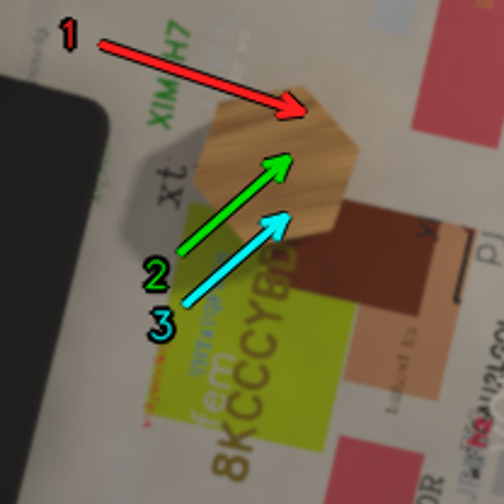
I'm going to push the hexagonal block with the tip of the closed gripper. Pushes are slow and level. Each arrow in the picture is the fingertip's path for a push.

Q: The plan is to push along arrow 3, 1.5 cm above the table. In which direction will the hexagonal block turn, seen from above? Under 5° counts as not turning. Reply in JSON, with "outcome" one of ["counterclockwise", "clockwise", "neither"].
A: {"outcome": "counterclockwise"}
